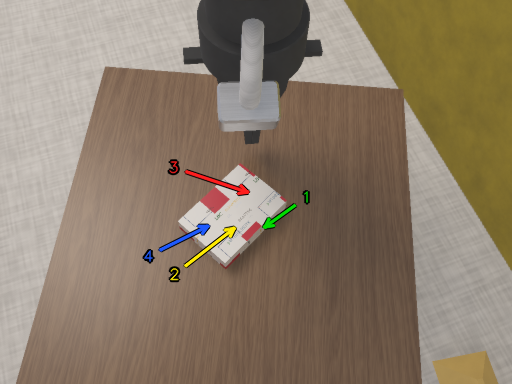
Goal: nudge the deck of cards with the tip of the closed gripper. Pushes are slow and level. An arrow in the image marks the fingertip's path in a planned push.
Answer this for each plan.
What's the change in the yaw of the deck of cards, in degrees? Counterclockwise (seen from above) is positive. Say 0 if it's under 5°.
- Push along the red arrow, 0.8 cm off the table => -34
